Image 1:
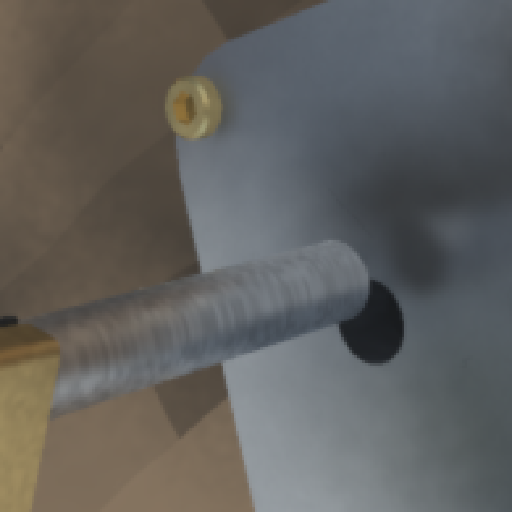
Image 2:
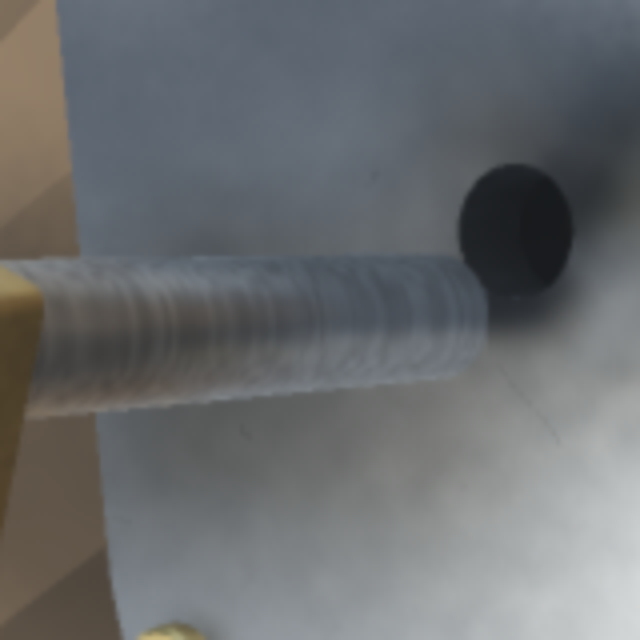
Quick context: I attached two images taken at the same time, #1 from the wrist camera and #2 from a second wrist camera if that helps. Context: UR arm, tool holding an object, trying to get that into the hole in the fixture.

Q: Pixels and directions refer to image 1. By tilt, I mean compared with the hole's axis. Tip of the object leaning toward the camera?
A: No

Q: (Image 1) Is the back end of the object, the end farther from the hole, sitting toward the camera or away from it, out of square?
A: Toward the camera

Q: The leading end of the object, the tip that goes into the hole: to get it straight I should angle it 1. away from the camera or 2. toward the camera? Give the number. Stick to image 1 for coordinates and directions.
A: 2

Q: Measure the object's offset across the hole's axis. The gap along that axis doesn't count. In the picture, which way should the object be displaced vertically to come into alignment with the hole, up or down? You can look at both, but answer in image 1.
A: Down

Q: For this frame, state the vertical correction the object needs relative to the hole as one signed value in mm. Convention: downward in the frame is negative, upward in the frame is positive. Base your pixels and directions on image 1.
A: -4.5 mm

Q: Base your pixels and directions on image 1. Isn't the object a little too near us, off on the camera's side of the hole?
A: Yes

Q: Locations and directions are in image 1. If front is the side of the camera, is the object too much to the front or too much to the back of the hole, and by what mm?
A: Too much to the front, 2.9 mm.
